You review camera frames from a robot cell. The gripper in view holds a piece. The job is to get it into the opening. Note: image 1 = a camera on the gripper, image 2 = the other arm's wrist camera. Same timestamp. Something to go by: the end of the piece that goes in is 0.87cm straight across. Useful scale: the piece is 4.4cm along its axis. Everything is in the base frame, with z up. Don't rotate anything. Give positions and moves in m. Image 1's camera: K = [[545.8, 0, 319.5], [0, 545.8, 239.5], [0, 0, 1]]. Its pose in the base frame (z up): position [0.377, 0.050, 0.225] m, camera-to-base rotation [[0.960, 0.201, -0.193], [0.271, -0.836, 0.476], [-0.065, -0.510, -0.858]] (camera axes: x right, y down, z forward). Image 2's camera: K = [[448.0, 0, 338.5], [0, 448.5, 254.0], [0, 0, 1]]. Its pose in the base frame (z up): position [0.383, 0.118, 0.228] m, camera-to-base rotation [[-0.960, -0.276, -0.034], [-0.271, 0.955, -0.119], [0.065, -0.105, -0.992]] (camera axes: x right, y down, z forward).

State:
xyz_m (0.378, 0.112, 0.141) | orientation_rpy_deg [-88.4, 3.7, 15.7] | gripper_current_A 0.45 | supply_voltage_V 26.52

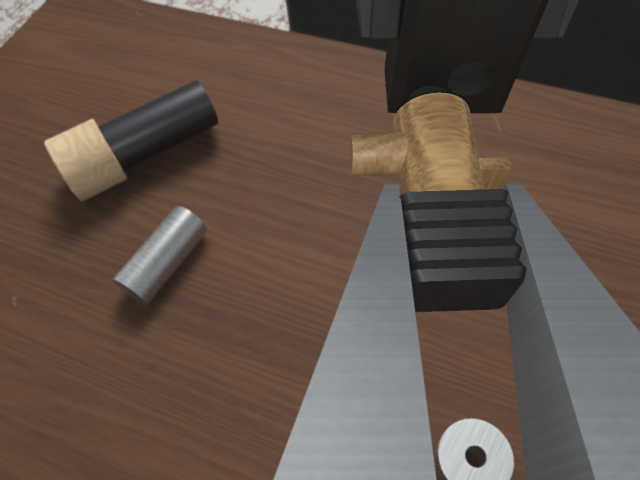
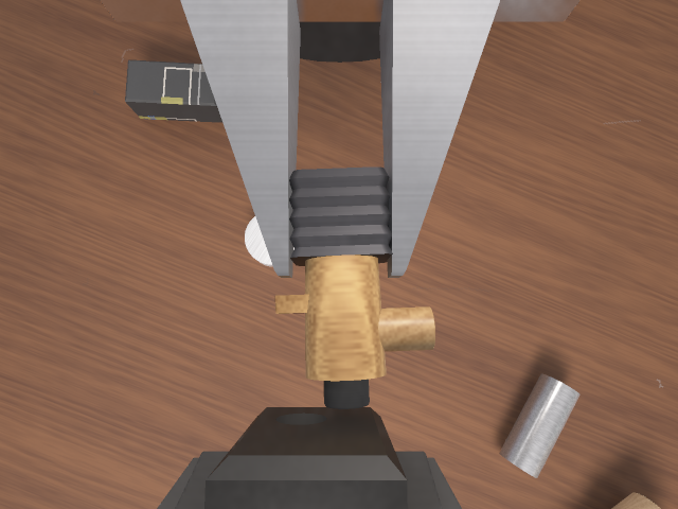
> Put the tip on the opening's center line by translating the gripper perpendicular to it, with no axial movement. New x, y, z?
(0.386, 0.114, 0.145)
